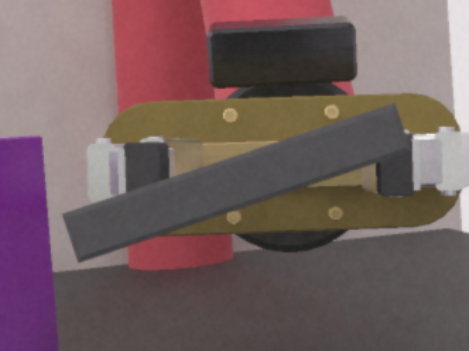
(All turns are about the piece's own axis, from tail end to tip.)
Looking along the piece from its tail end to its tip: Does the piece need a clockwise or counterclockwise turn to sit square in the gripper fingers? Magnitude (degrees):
17° counterclockwise
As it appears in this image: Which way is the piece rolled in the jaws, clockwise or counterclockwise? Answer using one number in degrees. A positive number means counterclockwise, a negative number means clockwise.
17
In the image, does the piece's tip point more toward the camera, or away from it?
Toward
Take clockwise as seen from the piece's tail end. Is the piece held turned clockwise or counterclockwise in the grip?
Clockwise
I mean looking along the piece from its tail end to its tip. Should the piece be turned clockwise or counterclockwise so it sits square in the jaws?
Counterclockwise
